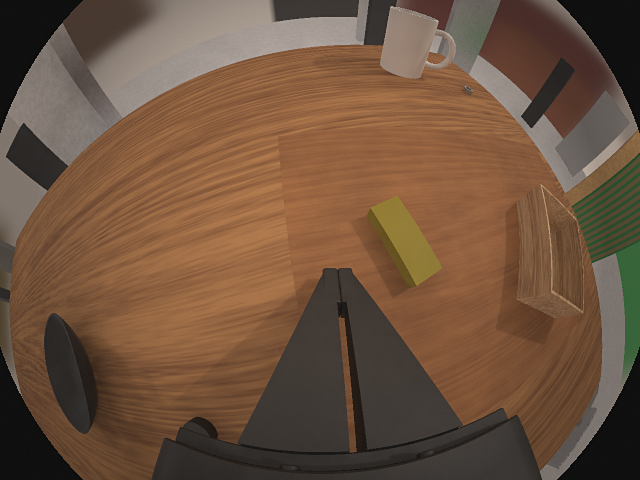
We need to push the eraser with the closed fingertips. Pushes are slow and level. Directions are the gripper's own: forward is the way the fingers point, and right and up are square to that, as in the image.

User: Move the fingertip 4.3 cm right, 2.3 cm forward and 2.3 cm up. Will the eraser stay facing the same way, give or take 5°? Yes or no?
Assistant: No

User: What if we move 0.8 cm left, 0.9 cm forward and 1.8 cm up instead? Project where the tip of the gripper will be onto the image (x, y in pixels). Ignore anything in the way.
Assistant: (324, 243)

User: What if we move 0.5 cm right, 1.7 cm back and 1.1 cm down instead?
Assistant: (346, 308)
